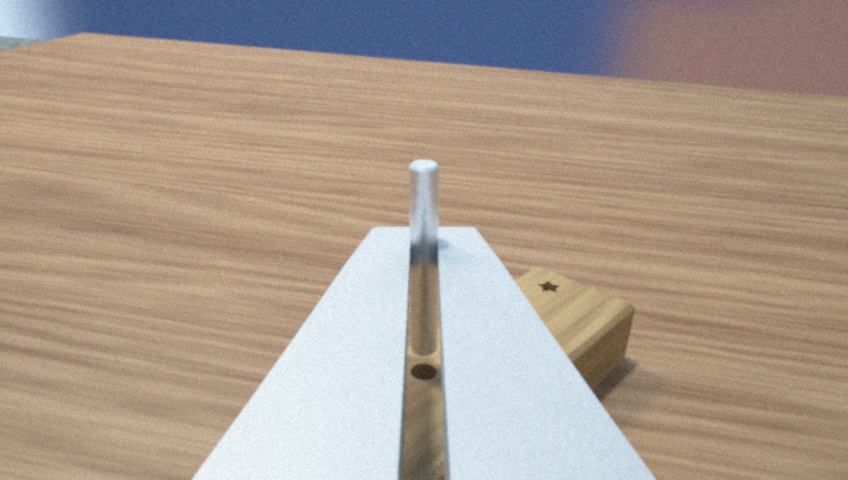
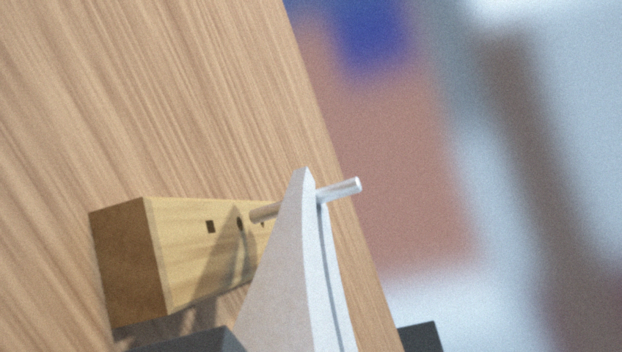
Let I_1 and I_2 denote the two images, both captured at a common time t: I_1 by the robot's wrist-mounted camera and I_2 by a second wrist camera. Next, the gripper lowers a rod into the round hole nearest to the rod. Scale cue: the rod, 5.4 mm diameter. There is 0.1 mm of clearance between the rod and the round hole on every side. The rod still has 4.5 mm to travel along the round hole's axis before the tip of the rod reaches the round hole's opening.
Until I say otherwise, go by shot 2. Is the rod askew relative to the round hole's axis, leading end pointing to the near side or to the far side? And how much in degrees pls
far side, 1.4°
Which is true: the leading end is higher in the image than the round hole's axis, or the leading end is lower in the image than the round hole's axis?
higher
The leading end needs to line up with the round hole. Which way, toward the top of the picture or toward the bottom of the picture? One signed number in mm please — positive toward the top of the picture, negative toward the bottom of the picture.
-1.1
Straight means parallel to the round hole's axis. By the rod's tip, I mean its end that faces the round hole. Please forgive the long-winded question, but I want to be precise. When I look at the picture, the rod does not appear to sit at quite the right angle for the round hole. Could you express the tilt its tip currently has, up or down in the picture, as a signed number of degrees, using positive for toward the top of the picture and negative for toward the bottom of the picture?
-1.8°
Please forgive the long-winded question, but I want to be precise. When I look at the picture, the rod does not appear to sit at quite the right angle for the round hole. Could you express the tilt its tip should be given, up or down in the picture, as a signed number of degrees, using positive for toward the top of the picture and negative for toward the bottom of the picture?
+1.8°
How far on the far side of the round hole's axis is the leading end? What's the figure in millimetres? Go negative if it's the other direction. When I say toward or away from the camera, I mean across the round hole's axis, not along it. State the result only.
1.1
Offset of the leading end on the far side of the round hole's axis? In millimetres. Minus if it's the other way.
1.1
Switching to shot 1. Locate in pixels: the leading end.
[423, 349]
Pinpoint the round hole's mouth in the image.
[423, 371]
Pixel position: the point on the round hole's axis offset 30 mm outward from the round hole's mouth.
[430, 245]
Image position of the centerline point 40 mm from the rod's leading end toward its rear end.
[423, 169]
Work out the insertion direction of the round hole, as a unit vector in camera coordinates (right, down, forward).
[-0.04, 0.89, 0.45]
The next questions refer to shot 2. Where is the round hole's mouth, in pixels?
[239, 223]
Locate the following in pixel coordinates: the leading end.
[251, 217]
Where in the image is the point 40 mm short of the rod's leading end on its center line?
[356, 184]
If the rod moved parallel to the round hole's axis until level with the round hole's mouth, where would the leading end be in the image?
[240, 220]
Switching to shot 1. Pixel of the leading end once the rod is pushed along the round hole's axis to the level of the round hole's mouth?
[423, 367]
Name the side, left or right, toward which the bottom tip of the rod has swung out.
right
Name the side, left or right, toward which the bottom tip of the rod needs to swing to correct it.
left
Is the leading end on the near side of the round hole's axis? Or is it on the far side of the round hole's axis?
far side
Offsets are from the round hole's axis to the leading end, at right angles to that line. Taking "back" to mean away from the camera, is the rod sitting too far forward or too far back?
too far back
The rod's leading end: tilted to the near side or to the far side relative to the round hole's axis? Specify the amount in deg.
far side, 0.1°
